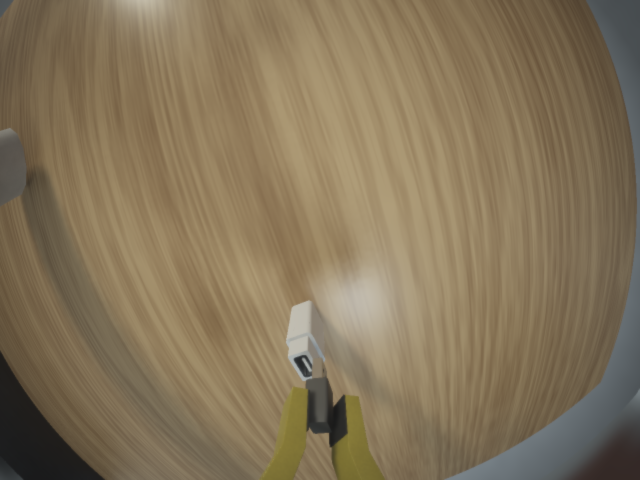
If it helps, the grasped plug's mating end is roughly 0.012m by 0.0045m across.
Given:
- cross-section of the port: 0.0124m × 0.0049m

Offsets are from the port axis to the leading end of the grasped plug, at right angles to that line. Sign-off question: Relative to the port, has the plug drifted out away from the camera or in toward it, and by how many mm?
In toward the camera, 7 mm
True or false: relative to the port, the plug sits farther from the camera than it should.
False
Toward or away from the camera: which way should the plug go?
Away from the camera
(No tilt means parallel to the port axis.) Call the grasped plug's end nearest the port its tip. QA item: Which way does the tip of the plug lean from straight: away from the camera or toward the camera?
The tip leans 14° toward the camera.
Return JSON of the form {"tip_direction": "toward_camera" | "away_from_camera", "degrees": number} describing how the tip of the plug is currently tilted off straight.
{"tip_direction": "toward_camera", "degrees": 14}
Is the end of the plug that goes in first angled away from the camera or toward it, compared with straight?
toward
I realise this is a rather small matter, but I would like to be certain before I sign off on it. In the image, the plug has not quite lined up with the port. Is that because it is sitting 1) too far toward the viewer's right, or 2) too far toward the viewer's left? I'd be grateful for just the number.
1
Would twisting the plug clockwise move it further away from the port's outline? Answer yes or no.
Yes
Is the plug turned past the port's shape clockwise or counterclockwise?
clockwise
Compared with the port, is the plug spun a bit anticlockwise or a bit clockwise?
clockwise
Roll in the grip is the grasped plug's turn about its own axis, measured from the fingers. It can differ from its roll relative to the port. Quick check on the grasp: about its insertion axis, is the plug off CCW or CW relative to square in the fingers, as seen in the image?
CCW
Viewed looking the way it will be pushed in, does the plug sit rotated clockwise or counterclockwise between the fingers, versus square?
counterclockwise
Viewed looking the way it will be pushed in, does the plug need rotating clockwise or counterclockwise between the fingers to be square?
clockwise
